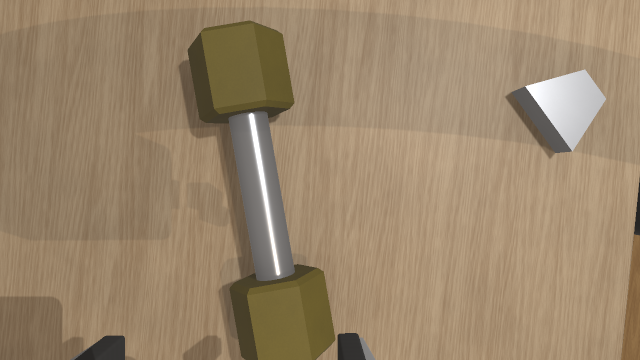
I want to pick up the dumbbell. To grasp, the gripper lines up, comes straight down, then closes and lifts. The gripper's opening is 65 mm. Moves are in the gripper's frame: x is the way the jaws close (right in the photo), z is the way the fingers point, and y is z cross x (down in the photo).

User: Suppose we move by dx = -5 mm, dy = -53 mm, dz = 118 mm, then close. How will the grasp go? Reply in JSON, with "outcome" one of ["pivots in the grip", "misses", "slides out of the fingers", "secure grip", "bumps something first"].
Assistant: {"outcome": "misses"}

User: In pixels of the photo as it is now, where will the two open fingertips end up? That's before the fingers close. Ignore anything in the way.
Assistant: (204, 179) and (316, 179)
